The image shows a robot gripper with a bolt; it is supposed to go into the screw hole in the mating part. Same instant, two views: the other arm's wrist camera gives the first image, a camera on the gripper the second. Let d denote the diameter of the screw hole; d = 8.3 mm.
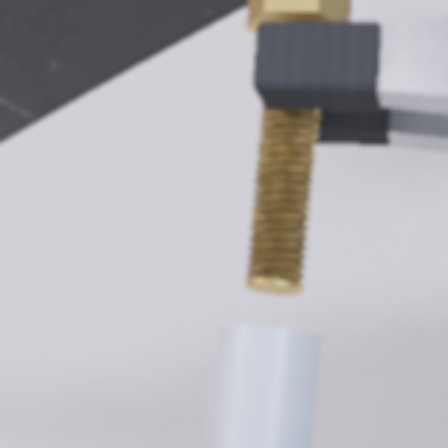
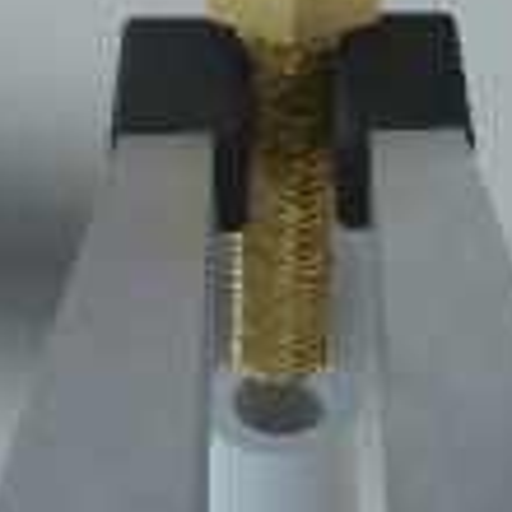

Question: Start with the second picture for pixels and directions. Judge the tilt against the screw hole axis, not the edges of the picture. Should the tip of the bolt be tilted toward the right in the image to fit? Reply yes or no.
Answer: yes
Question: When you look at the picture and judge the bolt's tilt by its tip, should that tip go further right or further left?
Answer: The tip should go further right.
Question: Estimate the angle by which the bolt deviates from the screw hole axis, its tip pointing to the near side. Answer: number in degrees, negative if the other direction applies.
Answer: 1
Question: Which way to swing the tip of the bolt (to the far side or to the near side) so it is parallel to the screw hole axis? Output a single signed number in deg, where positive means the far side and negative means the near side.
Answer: 1
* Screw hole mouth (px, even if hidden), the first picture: (269, 333)
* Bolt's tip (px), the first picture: (274, 289)
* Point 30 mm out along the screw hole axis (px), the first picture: (292, 108)
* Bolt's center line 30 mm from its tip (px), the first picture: (293, 71)
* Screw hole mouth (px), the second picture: (281, 401)
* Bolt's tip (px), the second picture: (280, 354)
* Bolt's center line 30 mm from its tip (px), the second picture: (290, 60)
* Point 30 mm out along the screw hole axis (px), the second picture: (275, 123)
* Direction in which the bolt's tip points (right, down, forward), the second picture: [-0.02, 0.90, 0.43]
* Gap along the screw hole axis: 6 mm
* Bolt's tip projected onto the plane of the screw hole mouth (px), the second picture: (281, 401)
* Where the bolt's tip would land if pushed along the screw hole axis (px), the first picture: (269, 333)
